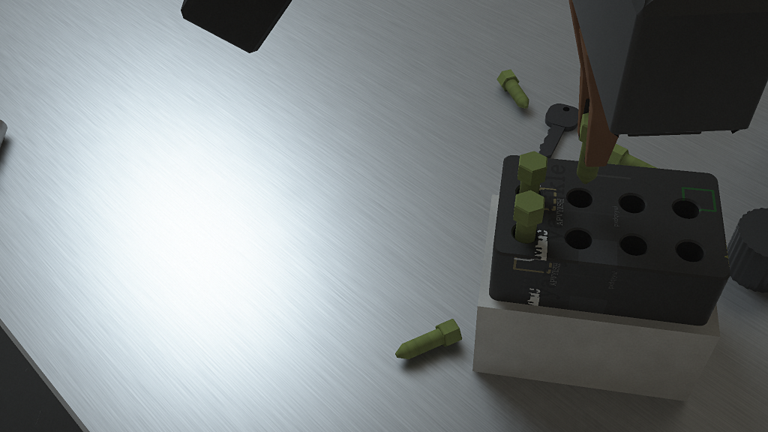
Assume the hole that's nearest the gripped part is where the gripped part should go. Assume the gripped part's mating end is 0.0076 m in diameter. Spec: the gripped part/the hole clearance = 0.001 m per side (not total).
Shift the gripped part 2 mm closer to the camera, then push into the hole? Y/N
No. That move goes the wrong way. Move the gripped part 2 mm farther from the camera. Then slide it straight in.

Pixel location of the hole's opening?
(580, 197)

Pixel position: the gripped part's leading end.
(585, 181)

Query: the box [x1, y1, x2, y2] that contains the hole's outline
[568, 188, 592, 206]

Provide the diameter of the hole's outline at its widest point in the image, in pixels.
25

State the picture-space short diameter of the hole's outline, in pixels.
17

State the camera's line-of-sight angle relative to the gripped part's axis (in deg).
46

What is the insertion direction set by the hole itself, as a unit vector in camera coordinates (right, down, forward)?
[0.06, 0.66, 0.75]

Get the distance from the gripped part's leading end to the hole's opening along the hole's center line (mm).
11

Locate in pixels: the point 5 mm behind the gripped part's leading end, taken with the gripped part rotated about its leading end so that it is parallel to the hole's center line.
(587, 172)

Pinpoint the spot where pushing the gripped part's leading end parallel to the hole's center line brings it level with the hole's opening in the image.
(580, 200)
